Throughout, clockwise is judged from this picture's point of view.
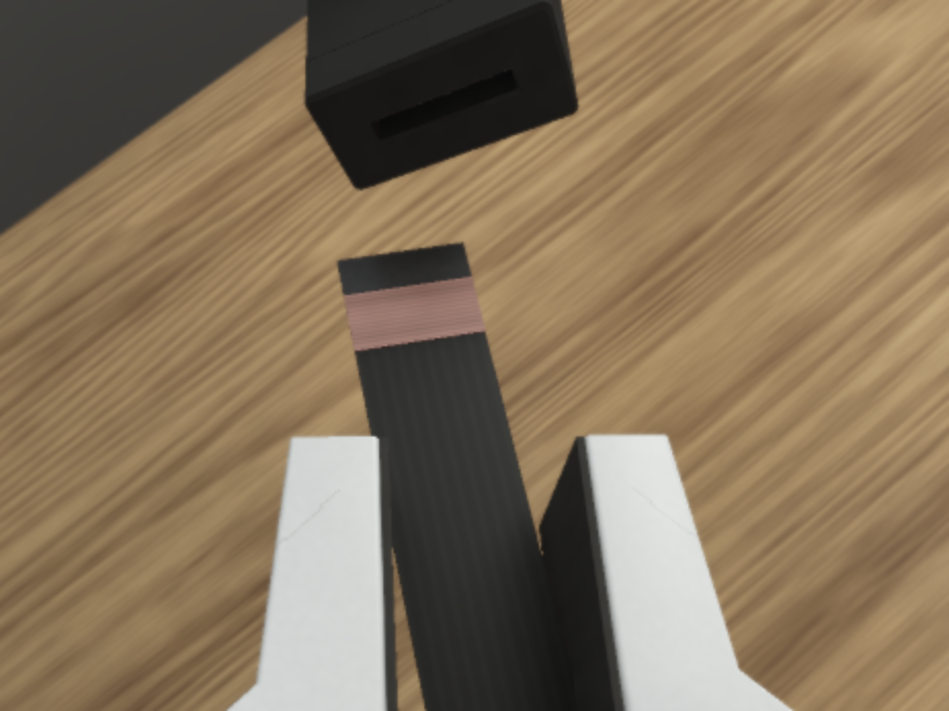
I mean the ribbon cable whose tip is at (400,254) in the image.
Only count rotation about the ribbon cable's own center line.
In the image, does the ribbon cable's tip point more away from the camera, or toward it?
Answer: away

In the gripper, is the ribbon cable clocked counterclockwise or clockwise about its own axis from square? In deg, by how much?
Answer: counterclockwise, 2°
